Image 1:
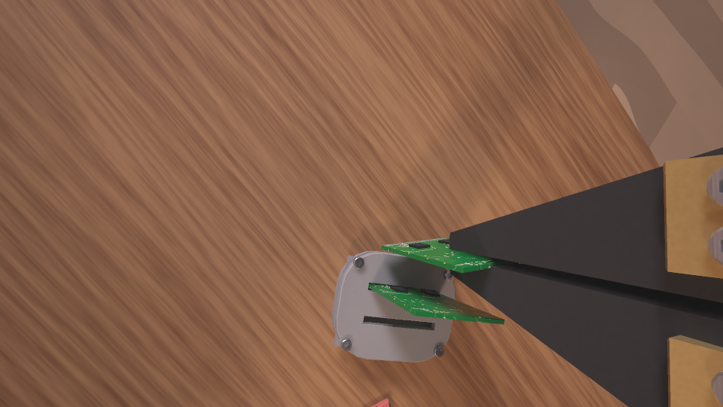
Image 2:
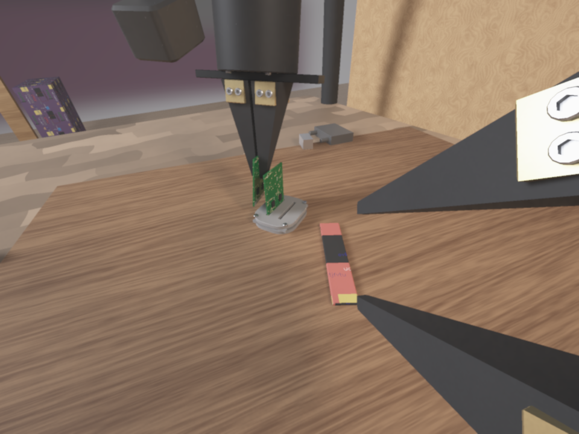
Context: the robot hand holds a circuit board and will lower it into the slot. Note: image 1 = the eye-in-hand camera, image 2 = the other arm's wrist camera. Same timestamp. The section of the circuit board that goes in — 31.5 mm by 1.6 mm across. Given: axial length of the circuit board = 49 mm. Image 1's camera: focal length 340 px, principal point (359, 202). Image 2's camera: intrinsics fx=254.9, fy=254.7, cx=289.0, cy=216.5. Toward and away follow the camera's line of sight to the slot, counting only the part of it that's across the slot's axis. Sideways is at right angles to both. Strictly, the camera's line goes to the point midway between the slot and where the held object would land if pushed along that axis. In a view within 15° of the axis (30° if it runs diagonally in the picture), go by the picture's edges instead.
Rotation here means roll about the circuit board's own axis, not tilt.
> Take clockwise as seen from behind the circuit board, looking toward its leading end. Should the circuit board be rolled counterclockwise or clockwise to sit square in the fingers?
clockwise
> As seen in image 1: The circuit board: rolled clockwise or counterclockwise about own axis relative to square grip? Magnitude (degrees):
4.8° counterclockwise
